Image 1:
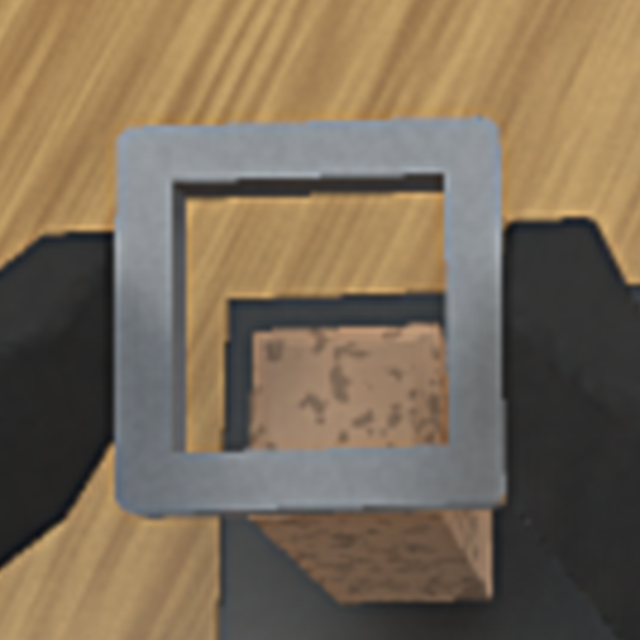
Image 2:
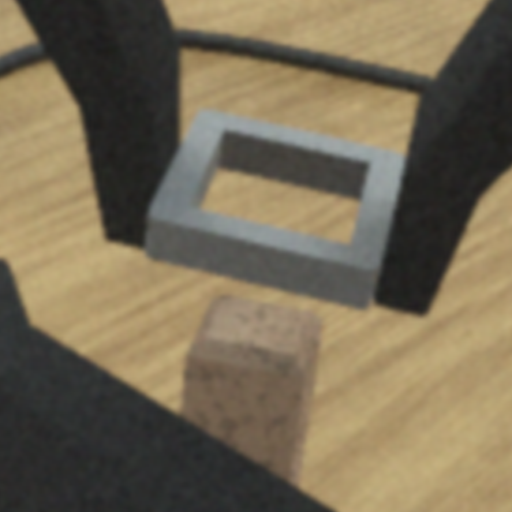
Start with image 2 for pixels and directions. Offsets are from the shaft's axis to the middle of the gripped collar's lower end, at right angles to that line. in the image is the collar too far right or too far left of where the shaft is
too far right
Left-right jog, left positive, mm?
1 mm
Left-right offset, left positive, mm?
-1 mm
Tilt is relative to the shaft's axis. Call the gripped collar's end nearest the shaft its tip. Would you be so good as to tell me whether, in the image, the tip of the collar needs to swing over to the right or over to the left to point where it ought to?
It needs to swing 3.0° over to the right.
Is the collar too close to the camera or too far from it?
Too far
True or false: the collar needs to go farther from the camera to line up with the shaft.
False
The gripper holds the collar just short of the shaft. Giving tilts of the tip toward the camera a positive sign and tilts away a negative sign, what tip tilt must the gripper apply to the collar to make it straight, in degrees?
+7.4°
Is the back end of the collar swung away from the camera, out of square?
No
